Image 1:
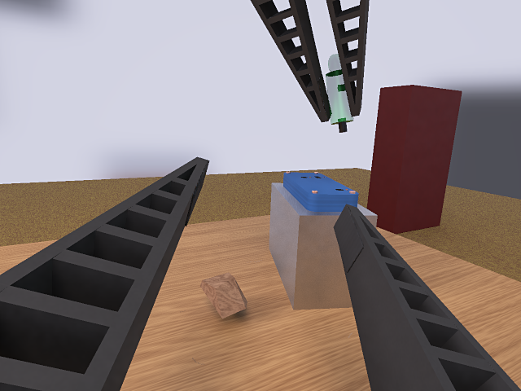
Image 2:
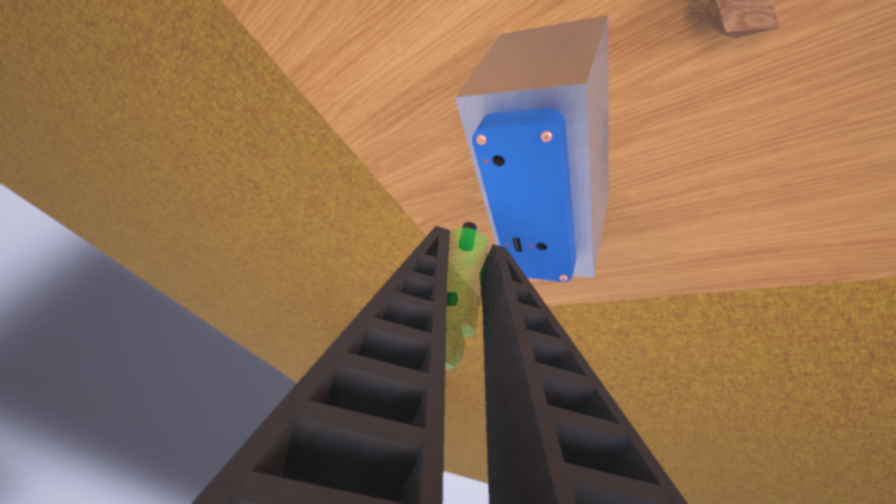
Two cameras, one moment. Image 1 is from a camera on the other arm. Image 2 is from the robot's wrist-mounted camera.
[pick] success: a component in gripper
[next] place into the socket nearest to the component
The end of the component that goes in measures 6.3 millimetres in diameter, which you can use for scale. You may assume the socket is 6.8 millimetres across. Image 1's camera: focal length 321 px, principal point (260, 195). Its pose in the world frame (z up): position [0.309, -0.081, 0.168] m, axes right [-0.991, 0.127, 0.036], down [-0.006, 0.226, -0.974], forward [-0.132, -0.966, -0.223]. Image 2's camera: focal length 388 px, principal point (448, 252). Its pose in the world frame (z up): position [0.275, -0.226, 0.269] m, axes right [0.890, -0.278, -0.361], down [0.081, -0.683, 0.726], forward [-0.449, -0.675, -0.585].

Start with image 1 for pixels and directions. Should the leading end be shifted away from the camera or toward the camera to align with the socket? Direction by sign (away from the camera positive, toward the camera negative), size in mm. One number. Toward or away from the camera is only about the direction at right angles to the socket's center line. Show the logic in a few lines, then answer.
Image 1: leading end at (343, 132), socket at (339, 189)
Image 2: leading end at (469, 226), socket at (498, 160)
Let g be the gap along the axis, d the offset away from image 1's camera, and s the offset to the right in image 1
s ≈ -1.3 mm
In image 1 it looks 45.9 mm out along the axis: 0.98 g + 0.19 d = 45.9
In image 2 it looks 29.0 mm out along the axis: 0.63 g + 0.76 d + 0.15 s = 29.0
Solving: g = 46.9 mm, d = -0.5 mm
Answer: 0.5
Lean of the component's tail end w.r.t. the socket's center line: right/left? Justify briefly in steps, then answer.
Leading end at (343, 132)
50 mm back along its center line: (336, 68)
If it were straight, that would be at (349, 65)
The difference has a component of 12.9 px left
At about 1.33 px/mm, that's 12.9 / 1.33 = 9.7 mm
Its tail end leans asin(9.7 / 50) = 11° that way, so its leading end points right
Answer: left
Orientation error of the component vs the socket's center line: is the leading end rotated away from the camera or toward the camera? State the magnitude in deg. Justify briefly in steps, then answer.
If it were straight, the component would be seen about 89° from end-on
It's seen about 94° from end-on
Its tail end leans 94 - 89 = 5° away from the camera, so its leading end points toward the camera
Answer: toward, 5 degrees
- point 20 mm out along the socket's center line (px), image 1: (341, 165)
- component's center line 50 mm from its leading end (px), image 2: (448, 338)
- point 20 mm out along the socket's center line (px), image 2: (486, 186)
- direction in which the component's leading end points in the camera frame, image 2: [0.18, -0.83, 0.54]
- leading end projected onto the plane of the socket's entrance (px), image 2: (501, 160)
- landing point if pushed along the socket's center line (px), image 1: (338, 189)
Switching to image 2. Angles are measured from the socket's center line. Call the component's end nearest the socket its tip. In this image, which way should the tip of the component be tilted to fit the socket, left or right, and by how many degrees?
Right, 12 degrees
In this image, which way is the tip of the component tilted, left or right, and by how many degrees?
Left, 12 degrees
